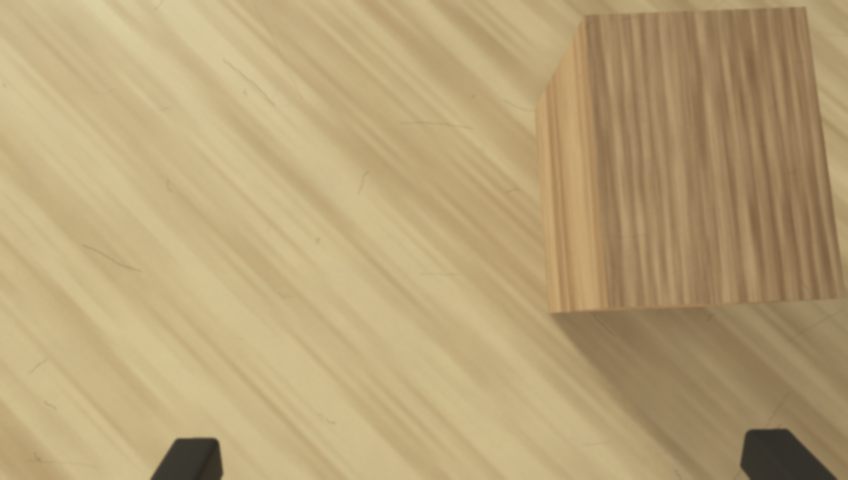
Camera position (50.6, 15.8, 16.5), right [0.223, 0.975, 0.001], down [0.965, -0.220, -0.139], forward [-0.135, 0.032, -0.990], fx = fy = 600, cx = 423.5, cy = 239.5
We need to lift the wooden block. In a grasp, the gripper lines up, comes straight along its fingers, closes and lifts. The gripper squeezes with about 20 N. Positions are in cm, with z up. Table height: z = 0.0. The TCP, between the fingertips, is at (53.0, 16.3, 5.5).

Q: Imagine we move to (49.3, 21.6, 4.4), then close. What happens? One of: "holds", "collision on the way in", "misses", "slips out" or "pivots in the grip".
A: holds

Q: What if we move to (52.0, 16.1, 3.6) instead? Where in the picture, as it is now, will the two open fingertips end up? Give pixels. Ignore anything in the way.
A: (236, 392) and (672, 386)
